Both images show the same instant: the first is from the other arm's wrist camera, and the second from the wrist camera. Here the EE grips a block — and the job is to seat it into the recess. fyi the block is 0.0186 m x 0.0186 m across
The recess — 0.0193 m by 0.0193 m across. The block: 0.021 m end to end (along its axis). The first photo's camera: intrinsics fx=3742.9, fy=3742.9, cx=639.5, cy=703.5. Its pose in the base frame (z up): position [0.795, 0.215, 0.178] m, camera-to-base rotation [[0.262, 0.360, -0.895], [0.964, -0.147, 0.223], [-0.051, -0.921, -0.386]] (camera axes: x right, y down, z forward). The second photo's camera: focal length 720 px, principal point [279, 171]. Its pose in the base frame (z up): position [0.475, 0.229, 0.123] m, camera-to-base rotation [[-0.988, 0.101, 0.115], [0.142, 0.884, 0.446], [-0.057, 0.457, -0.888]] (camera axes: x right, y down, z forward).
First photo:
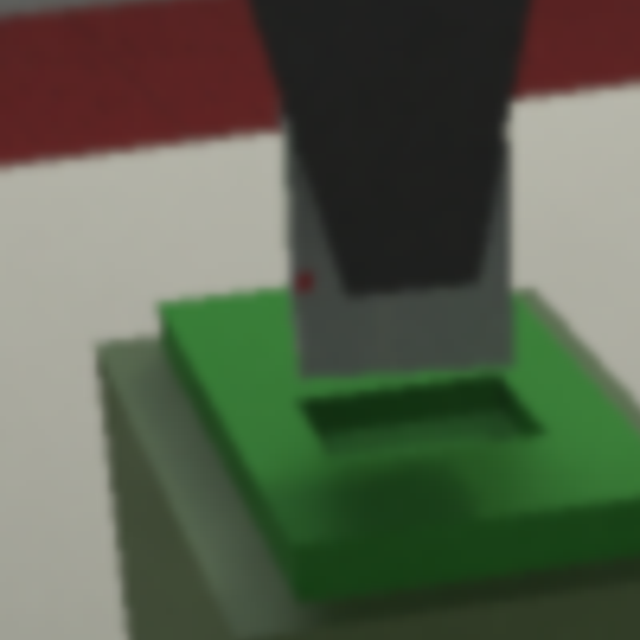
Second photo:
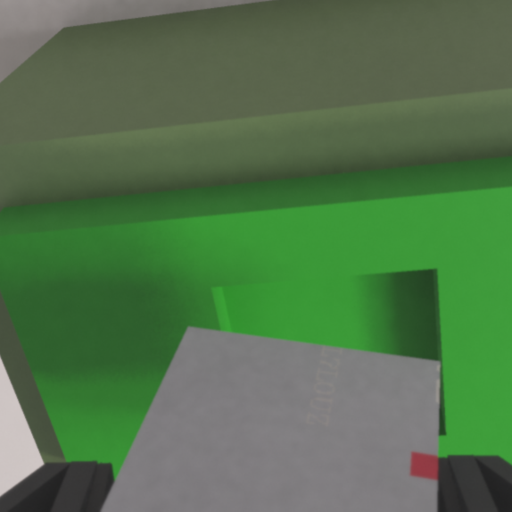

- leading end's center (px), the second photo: [308, 432]
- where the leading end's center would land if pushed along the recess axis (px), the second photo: [310, 353]
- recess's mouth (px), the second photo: [334, 365]
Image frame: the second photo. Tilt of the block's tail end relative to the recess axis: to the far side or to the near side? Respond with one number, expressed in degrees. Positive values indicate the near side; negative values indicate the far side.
-2
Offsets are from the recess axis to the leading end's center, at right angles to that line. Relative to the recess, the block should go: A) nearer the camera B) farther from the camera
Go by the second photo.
B
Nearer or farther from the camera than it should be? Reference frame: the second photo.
nearer
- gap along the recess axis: 0.91 cm
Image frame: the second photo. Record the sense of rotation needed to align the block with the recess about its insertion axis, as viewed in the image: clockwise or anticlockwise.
anticlockwise
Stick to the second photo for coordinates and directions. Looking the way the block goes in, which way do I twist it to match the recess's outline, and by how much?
Counterclockwise, 8°
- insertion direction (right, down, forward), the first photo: [0.05, 0.92, 0.39]
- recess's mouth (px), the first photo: [418, 417]
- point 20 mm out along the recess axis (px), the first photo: [402, 200]
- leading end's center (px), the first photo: [399, 327]
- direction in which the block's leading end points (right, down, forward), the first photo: [0.00, 0.86, 0.52]
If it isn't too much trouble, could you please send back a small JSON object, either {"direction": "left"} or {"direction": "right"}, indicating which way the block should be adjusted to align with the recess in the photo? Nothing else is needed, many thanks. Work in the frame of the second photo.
{"direction": "right"}
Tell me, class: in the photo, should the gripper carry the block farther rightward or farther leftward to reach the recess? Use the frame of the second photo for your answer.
It should carry it farther rightward.
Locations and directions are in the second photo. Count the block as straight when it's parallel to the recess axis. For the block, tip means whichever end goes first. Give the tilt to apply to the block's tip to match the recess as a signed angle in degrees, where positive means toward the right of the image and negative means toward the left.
-9°
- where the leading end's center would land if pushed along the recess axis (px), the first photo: [407, 425]
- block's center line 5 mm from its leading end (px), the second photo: [297, 486]
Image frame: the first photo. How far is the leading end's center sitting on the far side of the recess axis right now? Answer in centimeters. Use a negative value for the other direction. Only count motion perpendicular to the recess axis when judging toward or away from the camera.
-0.22
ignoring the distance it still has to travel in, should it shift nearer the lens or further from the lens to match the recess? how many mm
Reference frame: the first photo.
further from the lens, 2.2 mm
